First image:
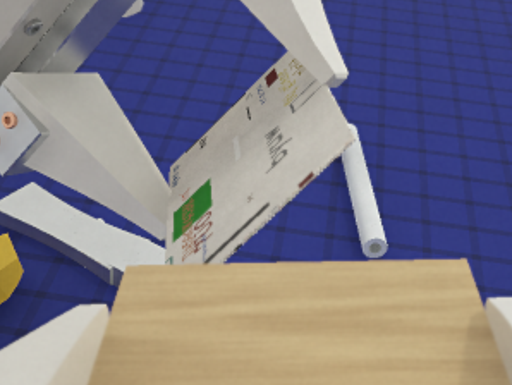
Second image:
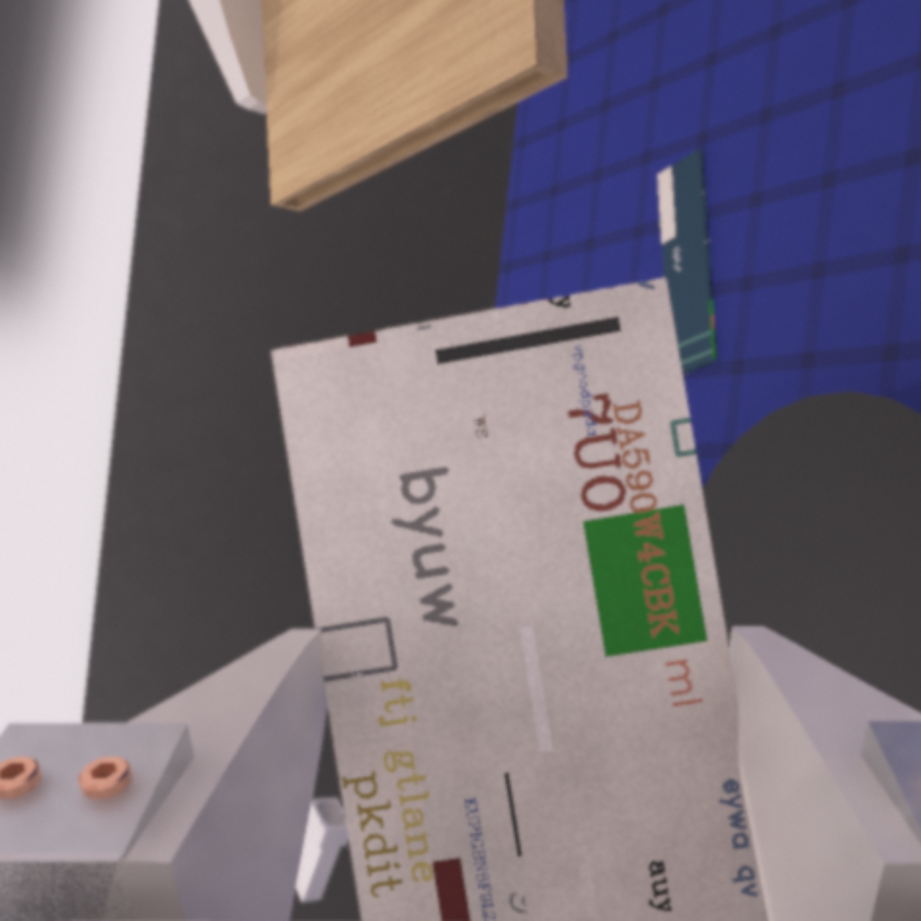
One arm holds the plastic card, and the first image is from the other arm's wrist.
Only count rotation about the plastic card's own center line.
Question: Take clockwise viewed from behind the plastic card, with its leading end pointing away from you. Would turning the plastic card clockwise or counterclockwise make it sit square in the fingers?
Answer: clockwise
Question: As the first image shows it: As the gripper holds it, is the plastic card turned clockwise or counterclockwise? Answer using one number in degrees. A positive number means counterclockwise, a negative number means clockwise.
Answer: -3
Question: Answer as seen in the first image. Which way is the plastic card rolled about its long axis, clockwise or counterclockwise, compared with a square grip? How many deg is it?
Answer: clockwise, 3 degrees
